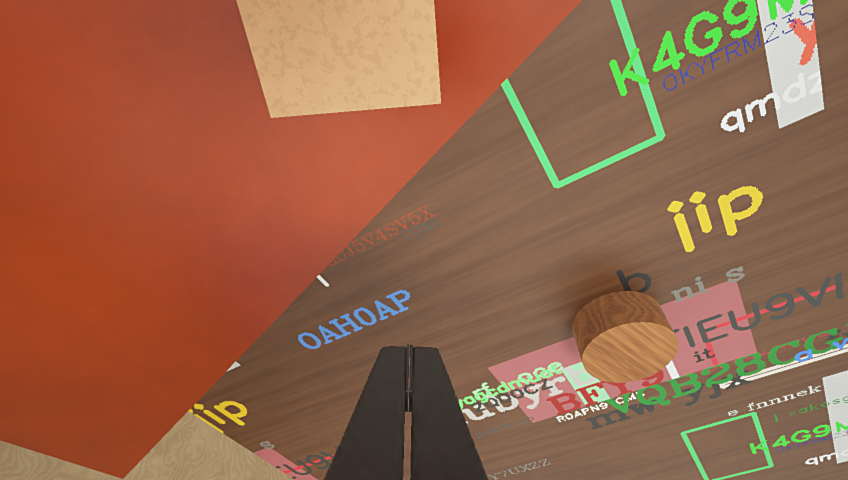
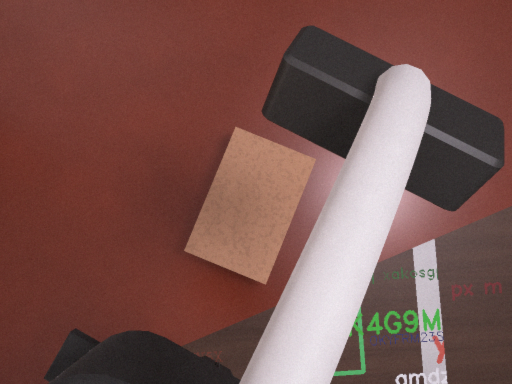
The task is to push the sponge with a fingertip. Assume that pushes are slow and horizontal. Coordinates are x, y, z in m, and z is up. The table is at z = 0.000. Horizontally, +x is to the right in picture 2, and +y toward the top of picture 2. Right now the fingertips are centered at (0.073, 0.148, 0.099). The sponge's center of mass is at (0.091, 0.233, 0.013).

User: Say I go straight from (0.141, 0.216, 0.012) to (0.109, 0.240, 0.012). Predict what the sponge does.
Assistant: It slides, and turns counterclockwise by about 20° (seen from above).

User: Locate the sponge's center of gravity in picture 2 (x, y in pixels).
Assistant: (250, 205)
